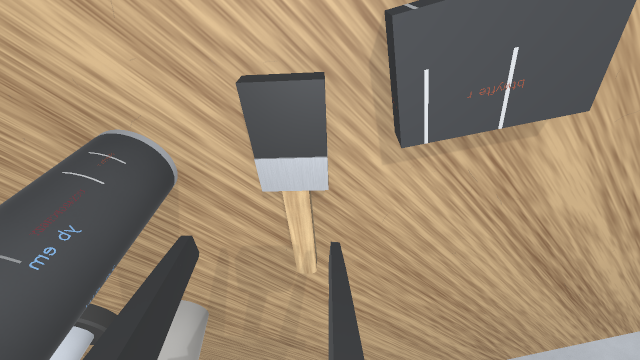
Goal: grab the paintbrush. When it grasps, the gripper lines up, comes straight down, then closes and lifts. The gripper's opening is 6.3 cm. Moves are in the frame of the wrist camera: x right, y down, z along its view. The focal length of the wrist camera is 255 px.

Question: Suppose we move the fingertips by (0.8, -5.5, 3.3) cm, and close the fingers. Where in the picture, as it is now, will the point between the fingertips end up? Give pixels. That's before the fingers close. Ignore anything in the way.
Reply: (288, 141)

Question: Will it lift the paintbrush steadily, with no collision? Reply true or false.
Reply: true
